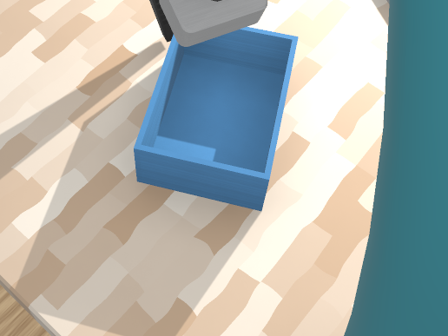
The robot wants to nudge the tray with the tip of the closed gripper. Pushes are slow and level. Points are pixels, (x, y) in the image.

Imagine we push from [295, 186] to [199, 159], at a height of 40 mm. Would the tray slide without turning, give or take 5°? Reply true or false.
false

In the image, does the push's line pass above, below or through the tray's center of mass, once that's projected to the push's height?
Below it

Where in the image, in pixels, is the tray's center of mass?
[218, 112]

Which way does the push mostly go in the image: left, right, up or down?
left
